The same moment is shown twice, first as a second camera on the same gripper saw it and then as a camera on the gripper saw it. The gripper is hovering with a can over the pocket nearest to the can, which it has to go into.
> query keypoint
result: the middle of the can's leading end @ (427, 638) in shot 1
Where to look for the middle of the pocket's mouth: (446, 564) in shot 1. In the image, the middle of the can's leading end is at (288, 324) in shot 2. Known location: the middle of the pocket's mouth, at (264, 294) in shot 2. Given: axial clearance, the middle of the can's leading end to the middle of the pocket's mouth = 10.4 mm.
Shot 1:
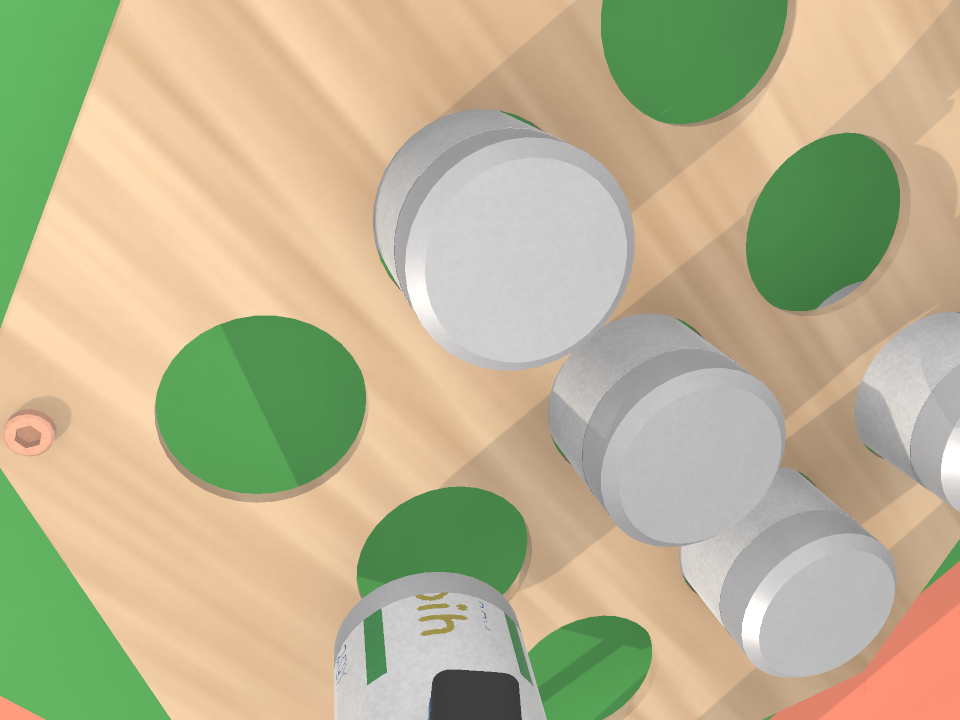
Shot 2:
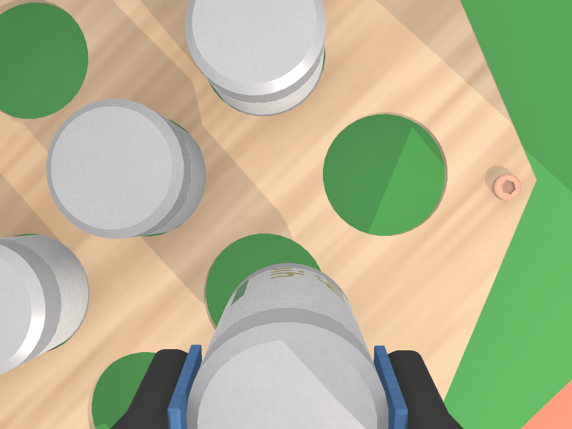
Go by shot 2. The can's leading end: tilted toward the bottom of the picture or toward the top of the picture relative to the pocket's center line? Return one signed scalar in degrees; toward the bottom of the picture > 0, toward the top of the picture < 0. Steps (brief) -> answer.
Leading end at (288, 324)
30 mm back along its center line: (287, 379)
If it were straight, that would be at (281, 362)
The difference has a component of 18.1 px toward the bottom of the picture
At about 5.7 px/mm, that's 18.1 / 5.7 = 3.2 mm
Its rear end leans asin(3.2 / 30) = 6° that way, so its leading end points toward the top of the picture
So: -6
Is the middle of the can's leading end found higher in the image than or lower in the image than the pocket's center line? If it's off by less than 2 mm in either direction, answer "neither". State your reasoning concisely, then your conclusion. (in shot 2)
Leading end at (288, 324), pocket at (264, 294)
Gap along the axis ≈ 10.4 mm
Pushed straight in, it lands at (290, 315)
Its miss has a component of 20.7 px toward the bottom of the picture
Scale that way ≈ 3.94 px/mm
Offset = 20.7 / 3.94 = 5.3 mm
So: lower
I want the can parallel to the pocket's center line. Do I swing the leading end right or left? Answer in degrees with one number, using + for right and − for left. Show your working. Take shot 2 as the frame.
Leading end at (288, 324)
30 mm back along its center line: (287, 379)
If it were straight, that would be at (281, 362)
The difference has a component of 6.1 px right
At about 5.71 px/mm, that's 6.1 / 5.71 = 1.1 mm
Its rear end leans asin(1.1 / 30) = 2° that way, so its leading end points left
So: 2
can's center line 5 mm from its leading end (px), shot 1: (430, 660)
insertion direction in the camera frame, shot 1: [-0.27, -0.39, 0.88]
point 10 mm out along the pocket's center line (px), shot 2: (260, 301)
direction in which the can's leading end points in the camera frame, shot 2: [0.01, -0.11, 0.99]
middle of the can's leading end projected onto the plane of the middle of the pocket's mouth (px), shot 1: (414, 598)
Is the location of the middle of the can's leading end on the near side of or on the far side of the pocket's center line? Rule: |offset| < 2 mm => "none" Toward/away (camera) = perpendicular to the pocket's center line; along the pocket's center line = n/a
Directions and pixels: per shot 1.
far side
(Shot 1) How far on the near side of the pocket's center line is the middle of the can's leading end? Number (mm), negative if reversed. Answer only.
-4.3
